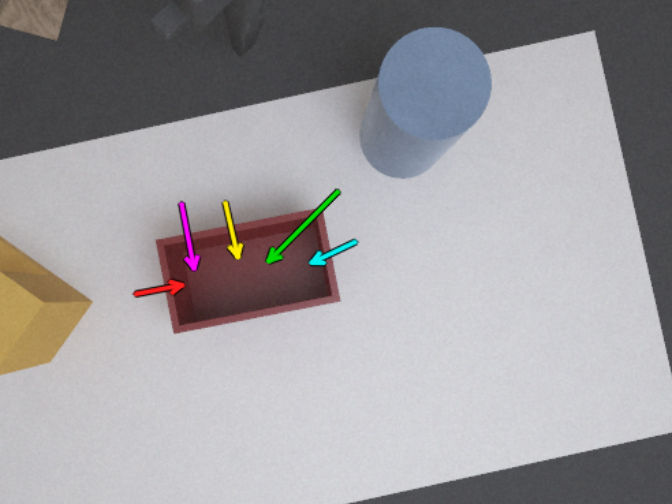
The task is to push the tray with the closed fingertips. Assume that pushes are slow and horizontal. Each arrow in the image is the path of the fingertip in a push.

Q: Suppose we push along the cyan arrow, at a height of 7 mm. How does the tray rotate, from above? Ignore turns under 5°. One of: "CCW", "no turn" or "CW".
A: no turn
